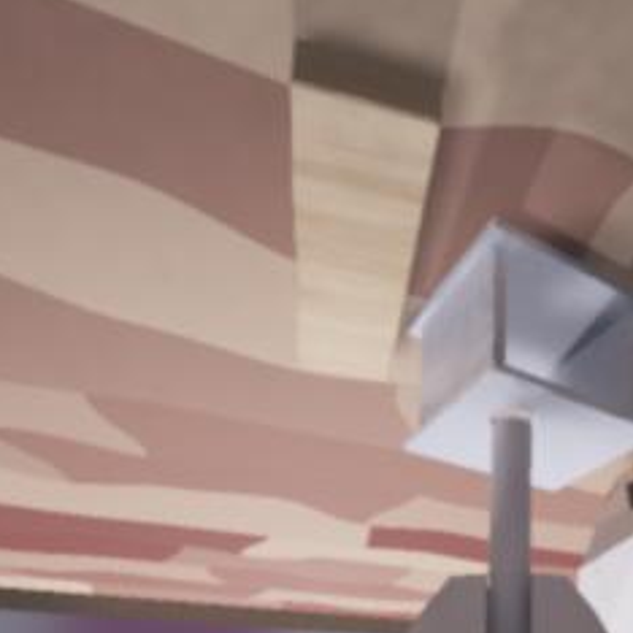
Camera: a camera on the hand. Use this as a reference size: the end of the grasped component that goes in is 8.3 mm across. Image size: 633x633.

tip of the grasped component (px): (512, 422)
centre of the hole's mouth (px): (512, 421)
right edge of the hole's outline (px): (533, 421)
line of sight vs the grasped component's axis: 62°
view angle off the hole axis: 62°
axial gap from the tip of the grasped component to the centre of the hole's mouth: 4.1 mm
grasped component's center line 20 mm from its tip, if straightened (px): (512, 516)
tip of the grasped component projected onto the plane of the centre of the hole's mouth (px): (512, 403)
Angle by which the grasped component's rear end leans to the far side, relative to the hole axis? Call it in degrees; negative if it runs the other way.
0
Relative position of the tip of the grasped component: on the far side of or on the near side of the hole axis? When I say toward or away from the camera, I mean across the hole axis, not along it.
near side
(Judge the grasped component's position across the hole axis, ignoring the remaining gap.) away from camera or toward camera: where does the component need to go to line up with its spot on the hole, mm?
away from camera, 7.5 mm
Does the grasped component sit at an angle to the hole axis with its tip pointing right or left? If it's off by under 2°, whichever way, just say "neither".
neither
